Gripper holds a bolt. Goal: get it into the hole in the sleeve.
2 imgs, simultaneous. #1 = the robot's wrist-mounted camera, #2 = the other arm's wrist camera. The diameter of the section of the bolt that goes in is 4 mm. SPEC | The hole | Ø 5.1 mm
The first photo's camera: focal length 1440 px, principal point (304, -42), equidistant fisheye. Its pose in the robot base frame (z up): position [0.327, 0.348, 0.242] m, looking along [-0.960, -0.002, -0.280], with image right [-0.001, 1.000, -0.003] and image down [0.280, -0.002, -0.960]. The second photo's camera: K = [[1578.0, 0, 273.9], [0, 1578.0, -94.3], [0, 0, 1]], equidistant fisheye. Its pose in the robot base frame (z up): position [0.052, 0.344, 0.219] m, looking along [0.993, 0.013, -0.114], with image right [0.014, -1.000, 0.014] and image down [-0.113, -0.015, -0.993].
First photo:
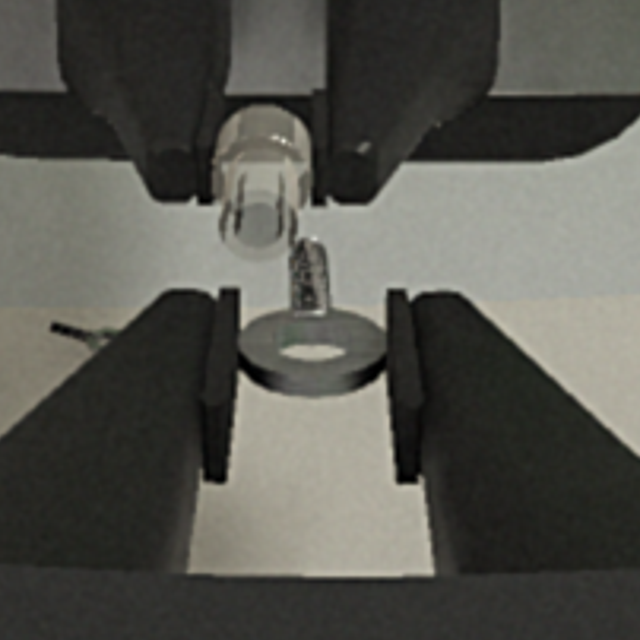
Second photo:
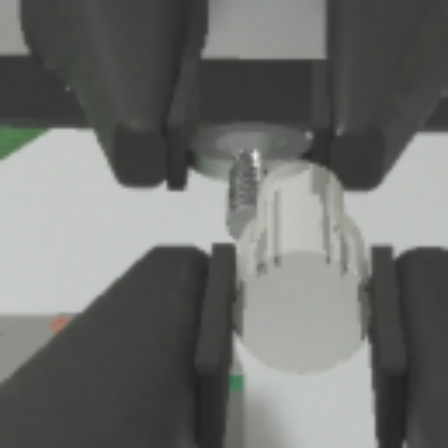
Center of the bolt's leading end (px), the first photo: (307, 253)
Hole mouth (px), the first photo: (258, 226)
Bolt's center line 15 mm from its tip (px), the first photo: (311, 319)
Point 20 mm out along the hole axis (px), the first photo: (252, 309)
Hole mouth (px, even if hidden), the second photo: (300, 202)
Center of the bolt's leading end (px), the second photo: (246, 225)
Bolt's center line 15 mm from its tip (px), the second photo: (248, 172)
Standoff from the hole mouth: 0.8 mm
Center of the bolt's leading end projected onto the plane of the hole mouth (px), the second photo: (246, 228)
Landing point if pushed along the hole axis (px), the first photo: (307, 250)
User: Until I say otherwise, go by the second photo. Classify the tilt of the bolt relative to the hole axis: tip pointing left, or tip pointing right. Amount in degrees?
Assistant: Right, 1°
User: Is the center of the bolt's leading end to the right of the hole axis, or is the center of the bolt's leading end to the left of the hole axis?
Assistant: Left
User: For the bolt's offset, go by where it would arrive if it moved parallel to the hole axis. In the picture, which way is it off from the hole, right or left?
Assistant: left
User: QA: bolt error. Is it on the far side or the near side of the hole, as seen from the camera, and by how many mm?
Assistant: Far side, 2.9 mm
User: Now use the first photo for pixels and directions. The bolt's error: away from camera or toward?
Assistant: Away from the camera.
